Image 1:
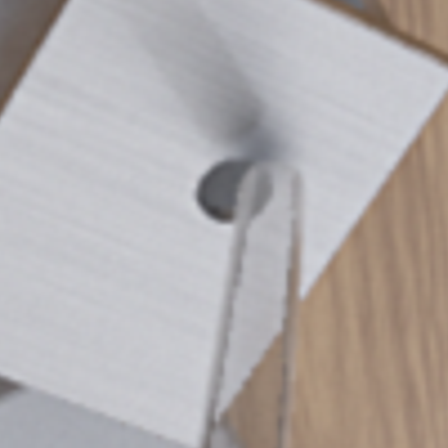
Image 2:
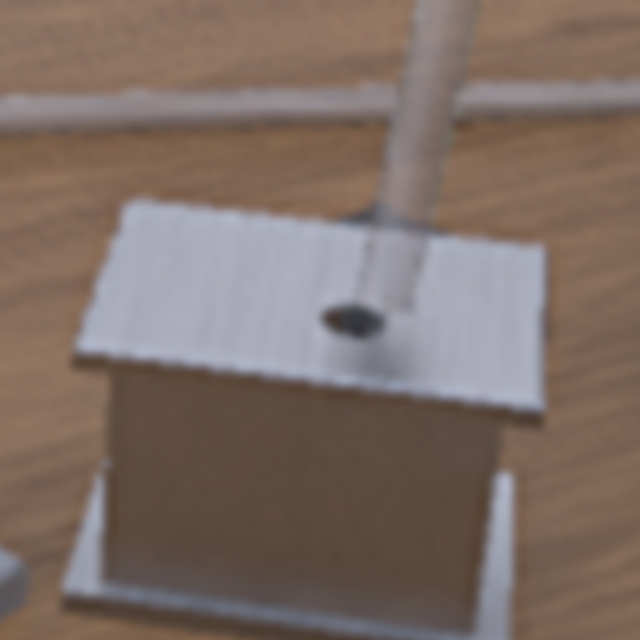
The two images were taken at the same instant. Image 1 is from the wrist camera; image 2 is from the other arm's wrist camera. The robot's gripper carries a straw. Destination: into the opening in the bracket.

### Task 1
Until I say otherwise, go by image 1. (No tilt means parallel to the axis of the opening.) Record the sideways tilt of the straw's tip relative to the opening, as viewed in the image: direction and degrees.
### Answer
Right, 8°

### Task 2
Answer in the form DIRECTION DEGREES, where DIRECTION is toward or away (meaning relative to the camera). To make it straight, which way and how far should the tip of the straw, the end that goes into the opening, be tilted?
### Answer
toward 15

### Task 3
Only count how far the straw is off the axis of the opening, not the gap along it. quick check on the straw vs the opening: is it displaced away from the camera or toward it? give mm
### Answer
toward the camera, 0.8 mm

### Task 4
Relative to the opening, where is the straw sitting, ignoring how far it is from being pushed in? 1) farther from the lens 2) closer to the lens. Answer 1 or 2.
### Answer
2

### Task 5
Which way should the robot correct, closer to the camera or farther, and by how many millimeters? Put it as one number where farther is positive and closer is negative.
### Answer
+0.8 mm

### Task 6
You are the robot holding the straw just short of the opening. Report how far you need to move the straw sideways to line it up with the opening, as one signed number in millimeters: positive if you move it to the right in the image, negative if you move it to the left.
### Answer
-3.3 mm
